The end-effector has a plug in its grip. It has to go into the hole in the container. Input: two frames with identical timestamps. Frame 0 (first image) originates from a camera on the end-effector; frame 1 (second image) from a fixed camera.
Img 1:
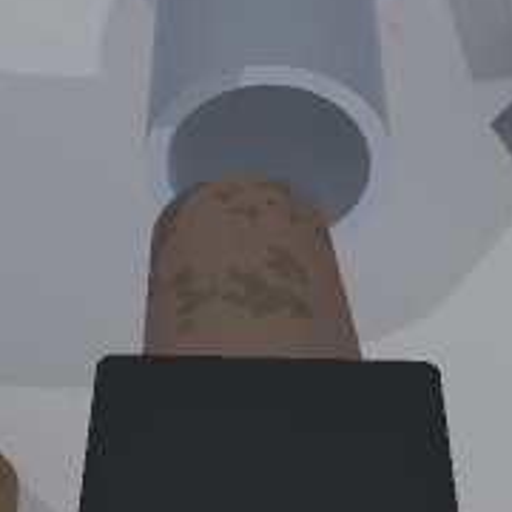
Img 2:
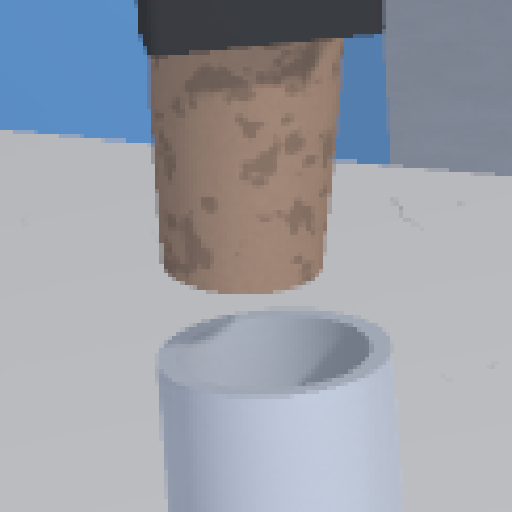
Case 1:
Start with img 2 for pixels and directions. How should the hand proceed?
Tilt the plug's back end 4 degrees left, pivoting on its tip. Shift the plug 2.5 mm right. Then slide it straight in.
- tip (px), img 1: [240, 240]
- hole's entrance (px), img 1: [268, 169]
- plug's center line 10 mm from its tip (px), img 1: [248, 329]
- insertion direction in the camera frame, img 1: [-0.01, -0.81, 0.59]
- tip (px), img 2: [242, 263]
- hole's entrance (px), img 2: [274, 351]
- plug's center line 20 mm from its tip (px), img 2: [245, 65]
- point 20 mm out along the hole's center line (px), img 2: [261, 154]
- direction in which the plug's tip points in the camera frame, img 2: [-0.01, 0.96, 0.27]
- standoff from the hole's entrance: 9.3 mm
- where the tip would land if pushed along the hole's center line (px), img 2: [248, 354]
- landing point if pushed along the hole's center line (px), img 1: [241, 168]
